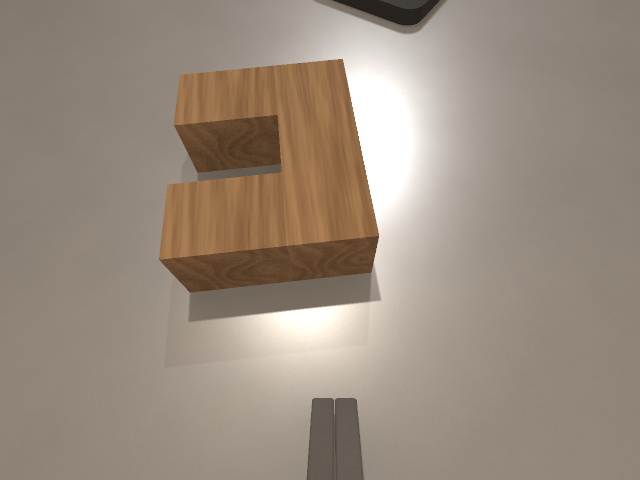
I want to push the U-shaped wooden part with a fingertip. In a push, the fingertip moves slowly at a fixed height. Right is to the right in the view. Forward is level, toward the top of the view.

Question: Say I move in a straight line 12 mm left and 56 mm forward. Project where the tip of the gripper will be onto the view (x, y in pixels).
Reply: (297, 239)

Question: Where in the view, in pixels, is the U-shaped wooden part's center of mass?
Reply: (279, 168)

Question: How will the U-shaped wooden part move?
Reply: It slides along with almost no turn.

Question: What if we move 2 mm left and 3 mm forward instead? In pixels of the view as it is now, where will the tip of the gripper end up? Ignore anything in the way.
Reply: (326, 399)
